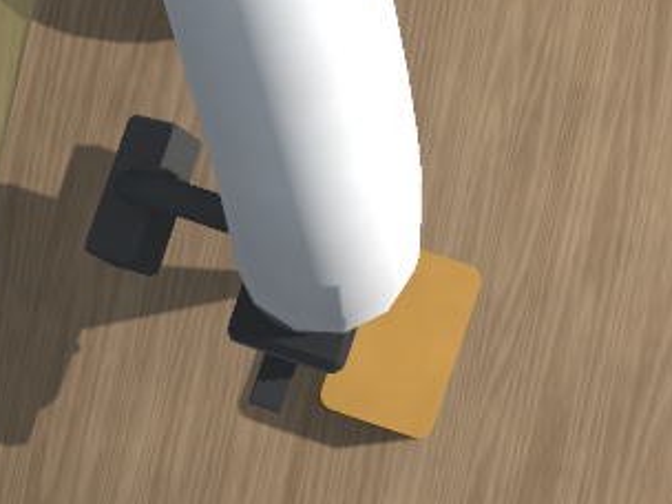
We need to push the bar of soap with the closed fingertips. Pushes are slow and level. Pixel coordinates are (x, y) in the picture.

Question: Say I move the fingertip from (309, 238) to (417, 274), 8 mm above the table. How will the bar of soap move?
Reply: It slides, and turns clockwise by about 30° (seen from above).

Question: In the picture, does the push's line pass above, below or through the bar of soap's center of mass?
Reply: Above it

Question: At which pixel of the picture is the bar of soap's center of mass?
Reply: (398, 339)
